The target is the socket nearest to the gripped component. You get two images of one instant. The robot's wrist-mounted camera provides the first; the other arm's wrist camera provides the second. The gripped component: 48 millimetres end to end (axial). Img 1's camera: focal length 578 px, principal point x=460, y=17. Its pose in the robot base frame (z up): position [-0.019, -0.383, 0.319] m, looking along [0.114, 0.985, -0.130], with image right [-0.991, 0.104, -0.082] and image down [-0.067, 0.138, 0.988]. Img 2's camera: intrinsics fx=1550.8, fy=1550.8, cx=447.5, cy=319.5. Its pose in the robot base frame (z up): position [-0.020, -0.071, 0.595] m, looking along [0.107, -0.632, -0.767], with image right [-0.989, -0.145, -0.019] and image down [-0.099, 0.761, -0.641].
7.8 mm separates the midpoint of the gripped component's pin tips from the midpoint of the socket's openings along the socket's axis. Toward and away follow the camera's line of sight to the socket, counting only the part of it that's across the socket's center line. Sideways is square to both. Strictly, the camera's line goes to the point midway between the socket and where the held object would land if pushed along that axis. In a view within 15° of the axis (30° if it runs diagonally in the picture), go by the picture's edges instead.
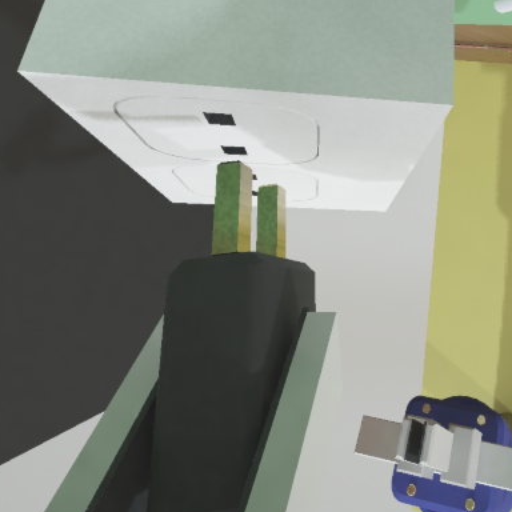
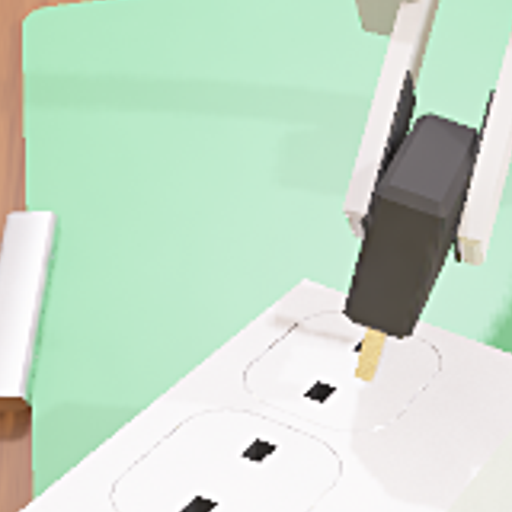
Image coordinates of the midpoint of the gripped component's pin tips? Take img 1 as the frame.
x=255, y=176

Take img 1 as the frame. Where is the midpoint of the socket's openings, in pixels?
x=227, y=136

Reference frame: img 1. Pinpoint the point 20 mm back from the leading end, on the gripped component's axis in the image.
x=252, y=291

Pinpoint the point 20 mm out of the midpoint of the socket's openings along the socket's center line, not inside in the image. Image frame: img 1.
x=206, y=244

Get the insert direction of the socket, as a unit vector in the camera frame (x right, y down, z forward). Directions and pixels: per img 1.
[0.00, -0.88, 0.47]

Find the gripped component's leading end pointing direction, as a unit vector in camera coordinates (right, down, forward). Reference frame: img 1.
[-0.12, -0.89, 0.43]

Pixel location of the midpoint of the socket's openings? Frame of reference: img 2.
x=344, y=368

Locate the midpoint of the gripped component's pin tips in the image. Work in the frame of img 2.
x=379, y=345

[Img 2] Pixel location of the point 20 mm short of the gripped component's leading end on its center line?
x=401, y=269

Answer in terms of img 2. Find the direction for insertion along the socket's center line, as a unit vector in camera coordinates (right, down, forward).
[-0.14, 0.85, 0.51]

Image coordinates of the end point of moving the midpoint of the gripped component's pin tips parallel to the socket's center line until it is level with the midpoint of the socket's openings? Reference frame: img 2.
x=375, y=375

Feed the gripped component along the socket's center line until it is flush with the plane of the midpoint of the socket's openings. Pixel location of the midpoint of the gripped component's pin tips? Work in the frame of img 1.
x=262, y=136

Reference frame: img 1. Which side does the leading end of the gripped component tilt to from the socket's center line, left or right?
Left

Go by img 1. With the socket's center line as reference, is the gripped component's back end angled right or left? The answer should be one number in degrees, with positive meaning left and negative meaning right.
-8

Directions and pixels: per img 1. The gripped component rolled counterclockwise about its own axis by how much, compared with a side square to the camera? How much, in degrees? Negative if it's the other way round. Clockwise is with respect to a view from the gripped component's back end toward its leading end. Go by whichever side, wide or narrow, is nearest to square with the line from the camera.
18

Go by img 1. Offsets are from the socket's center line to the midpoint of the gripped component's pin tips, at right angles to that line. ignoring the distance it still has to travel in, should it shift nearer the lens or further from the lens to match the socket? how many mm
further from the lens, 2.5 mm

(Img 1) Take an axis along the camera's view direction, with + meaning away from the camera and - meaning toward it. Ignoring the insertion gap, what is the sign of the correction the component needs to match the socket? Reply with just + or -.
+

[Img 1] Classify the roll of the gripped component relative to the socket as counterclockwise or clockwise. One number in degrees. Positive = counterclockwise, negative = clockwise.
13

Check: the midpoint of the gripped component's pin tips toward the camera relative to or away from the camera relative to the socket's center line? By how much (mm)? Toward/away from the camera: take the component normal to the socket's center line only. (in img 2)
Toward, 1.2 mm
